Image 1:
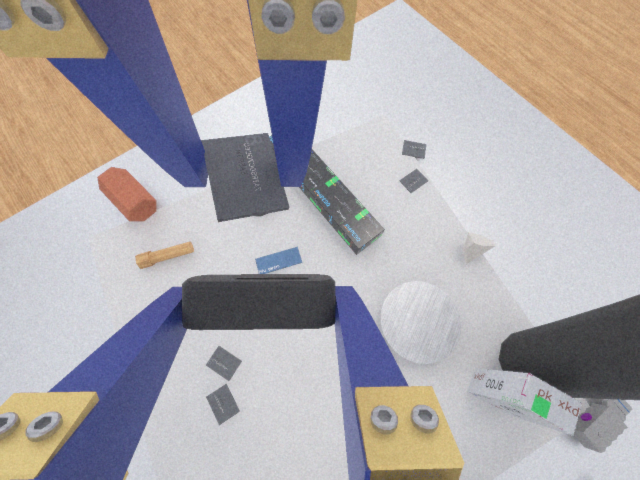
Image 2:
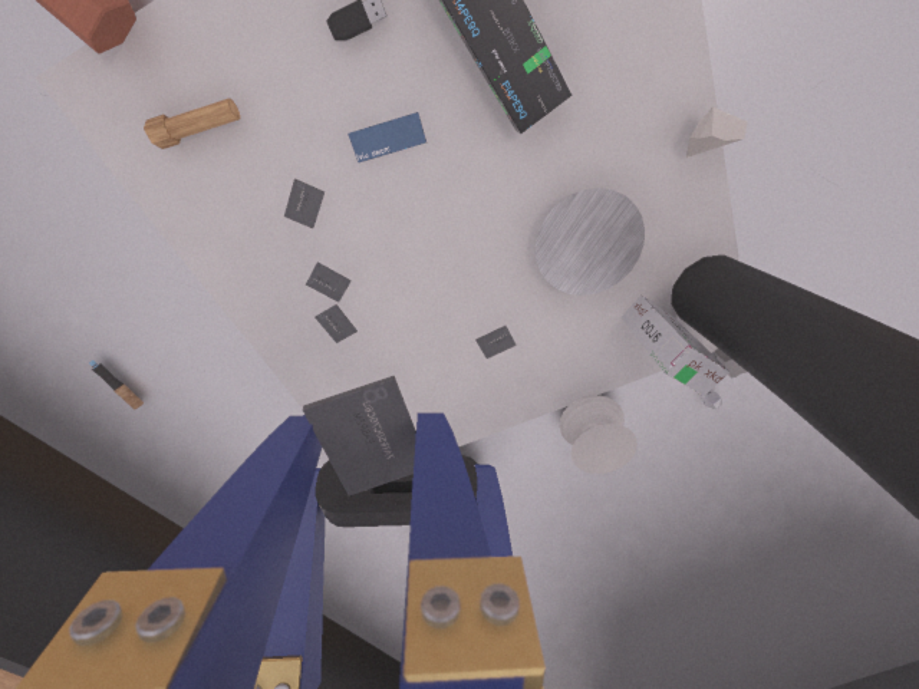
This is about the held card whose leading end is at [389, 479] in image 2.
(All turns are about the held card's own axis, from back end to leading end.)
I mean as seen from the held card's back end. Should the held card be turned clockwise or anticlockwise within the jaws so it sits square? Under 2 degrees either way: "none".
Clockwise

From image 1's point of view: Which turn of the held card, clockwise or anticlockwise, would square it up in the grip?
Anticlockwise

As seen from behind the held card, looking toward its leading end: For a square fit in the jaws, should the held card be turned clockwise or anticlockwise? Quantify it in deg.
Clockwise, 9 degrees

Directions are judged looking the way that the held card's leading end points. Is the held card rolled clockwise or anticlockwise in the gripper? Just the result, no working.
Anticlockwise
